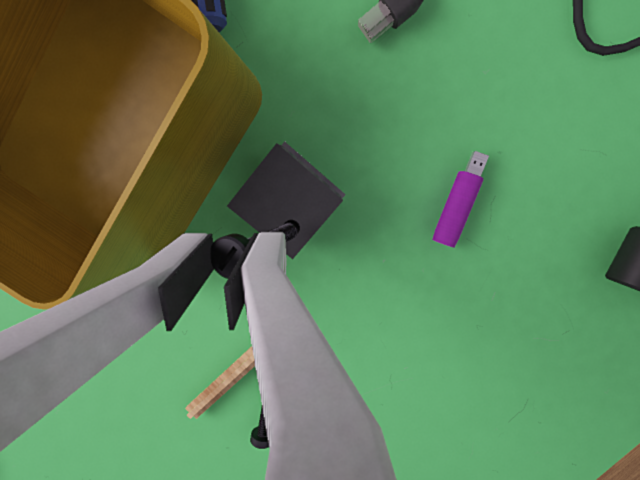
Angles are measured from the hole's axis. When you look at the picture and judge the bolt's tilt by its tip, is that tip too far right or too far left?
The tip is too far right.
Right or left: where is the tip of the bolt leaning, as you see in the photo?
right
